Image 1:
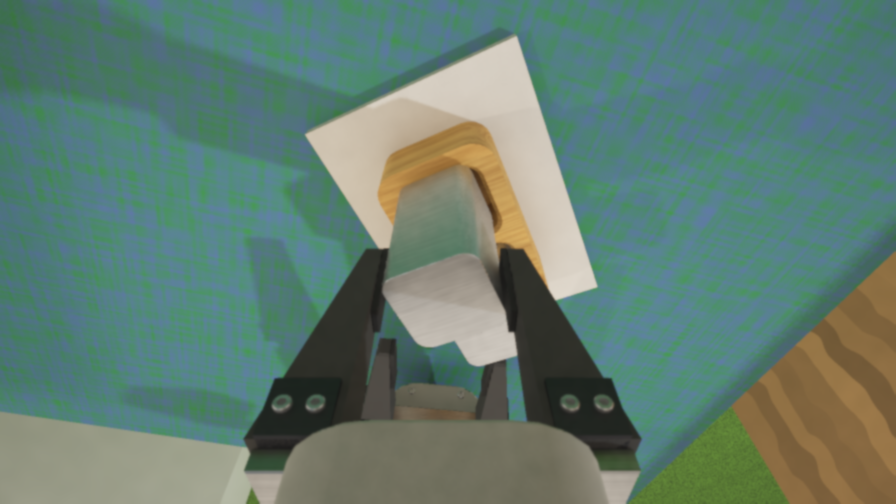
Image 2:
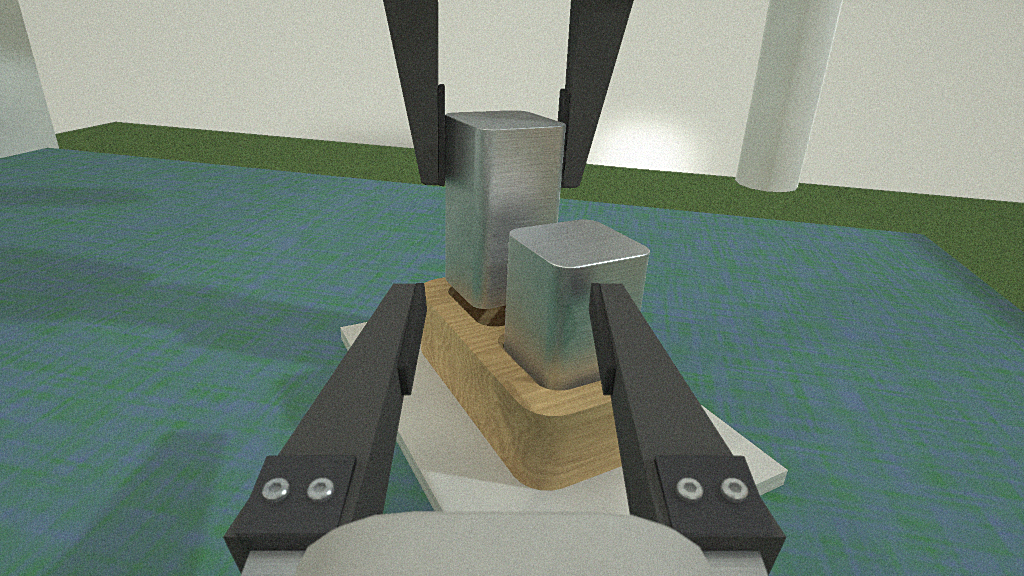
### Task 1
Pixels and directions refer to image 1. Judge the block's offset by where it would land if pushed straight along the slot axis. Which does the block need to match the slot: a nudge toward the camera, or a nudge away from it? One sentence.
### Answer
It needs a nudge away from the camera.
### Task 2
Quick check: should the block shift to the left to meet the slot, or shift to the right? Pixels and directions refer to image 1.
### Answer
It should shift to the right.
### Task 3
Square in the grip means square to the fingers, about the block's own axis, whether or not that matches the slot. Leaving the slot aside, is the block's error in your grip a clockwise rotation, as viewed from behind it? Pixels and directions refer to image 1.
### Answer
No
